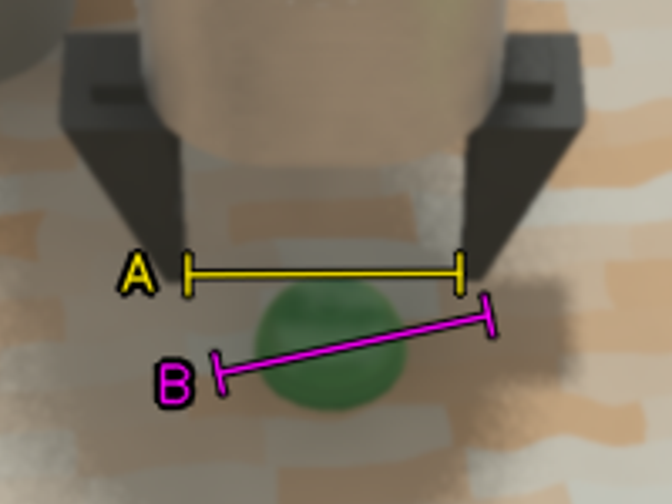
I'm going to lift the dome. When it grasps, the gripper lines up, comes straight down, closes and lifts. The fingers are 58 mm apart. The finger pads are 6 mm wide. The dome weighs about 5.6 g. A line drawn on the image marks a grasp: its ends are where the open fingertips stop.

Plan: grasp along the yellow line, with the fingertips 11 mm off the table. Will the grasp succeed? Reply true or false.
false
